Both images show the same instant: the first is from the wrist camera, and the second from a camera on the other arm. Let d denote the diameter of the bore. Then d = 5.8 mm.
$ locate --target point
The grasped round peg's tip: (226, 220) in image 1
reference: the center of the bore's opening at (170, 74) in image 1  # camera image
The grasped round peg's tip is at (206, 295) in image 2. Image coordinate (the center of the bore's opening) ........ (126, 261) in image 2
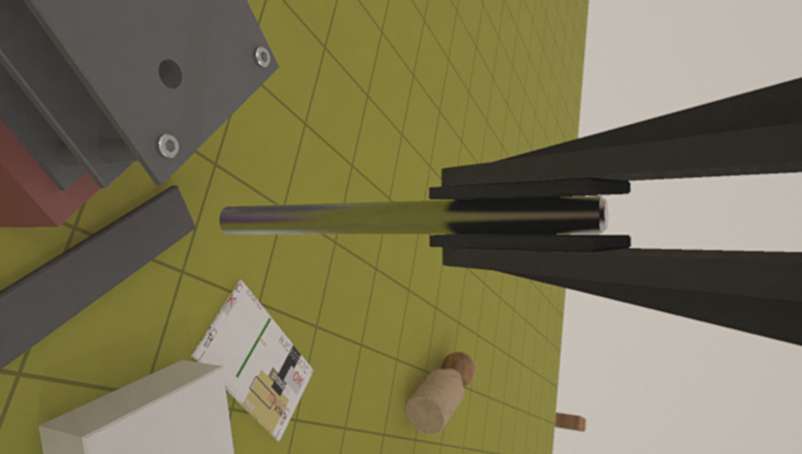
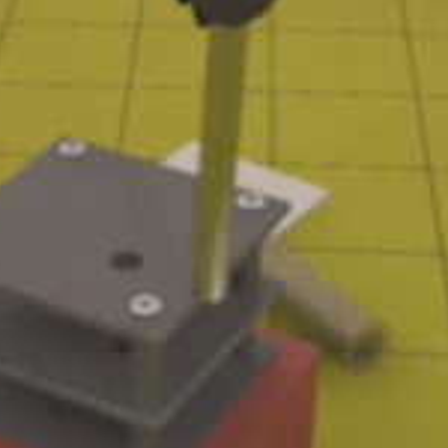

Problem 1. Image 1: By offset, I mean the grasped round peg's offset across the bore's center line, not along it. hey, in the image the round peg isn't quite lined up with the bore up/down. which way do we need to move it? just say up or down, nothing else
up

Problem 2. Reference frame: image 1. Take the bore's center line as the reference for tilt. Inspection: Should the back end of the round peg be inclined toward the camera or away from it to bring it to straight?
The back end should be inclined 2° toward the camera.

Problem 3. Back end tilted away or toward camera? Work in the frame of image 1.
away

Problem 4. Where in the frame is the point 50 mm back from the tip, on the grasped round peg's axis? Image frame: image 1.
(467, 216)

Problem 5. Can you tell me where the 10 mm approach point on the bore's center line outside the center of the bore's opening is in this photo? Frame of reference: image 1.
(206, 67)

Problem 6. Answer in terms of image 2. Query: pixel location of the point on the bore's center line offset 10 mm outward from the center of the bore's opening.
(126, 210)

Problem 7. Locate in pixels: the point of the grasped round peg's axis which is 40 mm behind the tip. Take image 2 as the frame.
(227, 50)

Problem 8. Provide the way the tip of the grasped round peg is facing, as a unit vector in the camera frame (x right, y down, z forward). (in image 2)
[-0.02, 0.82, 0.58]

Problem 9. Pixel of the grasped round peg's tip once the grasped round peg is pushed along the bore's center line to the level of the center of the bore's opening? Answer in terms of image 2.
(204, 358)

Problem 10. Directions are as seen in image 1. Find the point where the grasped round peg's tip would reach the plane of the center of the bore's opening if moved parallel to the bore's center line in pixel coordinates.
(183, 220)
